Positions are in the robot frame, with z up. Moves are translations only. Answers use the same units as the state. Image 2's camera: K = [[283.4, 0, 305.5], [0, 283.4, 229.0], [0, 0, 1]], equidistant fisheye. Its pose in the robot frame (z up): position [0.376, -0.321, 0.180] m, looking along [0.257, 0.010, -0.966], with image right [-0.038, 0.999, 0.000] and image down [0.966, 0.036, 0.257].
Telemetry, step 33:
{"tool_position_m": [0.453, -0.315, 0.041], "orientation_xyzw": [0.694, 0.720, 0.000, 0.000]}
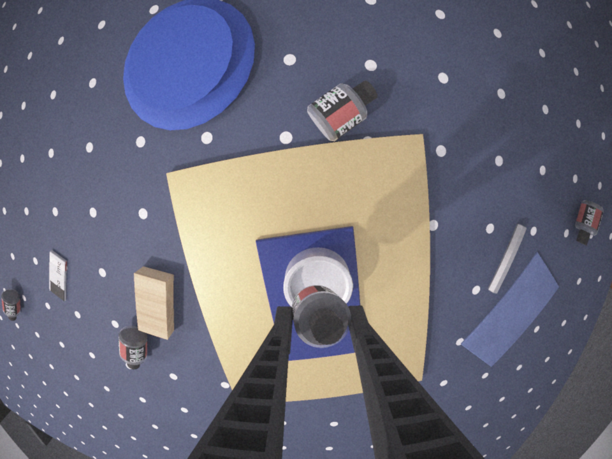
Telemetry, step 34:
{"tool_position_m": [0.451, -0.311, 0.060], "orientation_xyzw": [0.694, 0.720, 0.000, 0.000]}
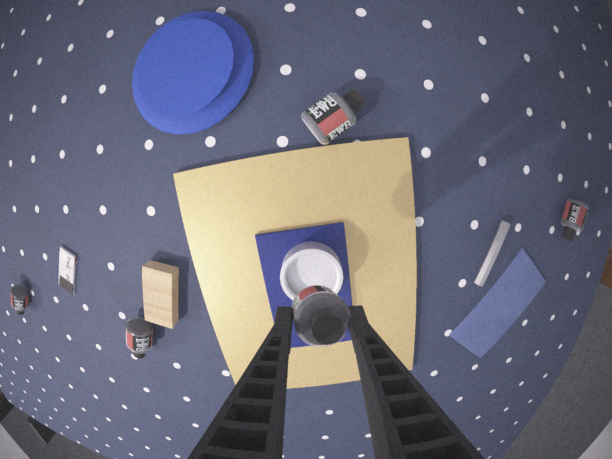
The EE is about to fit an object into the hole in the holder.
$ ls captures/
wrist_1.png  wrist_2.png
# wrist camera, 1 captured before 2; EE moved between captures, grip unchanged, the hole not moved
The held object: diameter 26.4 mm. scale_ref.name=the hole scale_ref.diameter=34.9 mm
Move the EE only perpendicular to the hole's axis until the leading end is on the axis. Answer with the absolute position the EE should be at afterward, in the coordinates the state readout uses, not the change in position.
[0.453, -0.312, 0.060]

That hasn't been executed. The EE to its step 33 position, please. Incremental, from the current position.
[0.002, -0.004, -0.019]

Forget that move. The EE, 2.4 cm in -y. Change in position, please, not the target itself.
[0.000, -0.024, 0.000]
